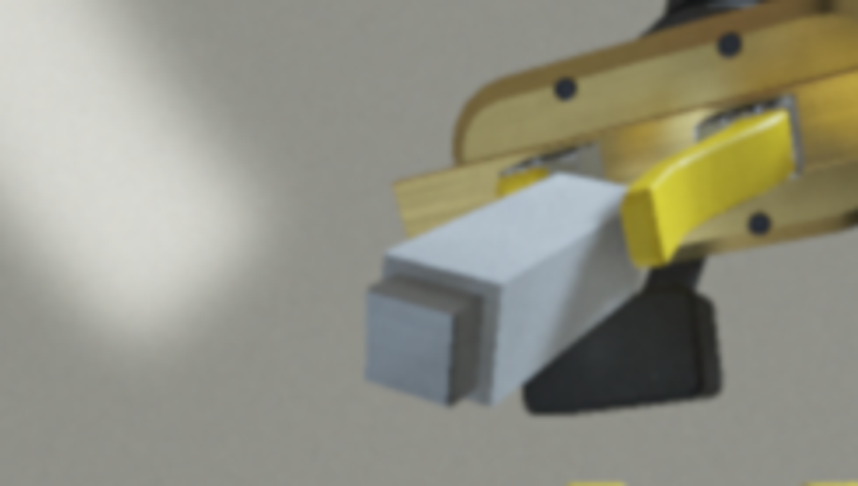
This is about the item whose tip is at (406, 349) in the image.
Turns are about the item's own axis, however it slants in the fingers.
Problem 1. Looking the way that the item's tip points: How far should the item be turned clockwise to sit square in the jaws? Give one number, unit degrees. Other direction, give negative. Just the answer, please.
21
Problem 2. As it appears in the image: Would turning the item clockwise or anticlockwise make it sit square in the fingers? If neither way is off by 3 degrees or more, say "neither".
Anticlockwise
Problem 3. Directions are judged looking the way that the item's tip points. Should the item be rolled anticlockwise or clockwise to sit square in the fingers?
Clockwise
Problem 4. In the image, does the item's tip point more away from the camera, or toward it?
Toward
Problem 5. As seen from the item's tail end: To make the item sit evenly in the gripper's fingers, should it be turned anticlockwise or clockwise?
Clockwise
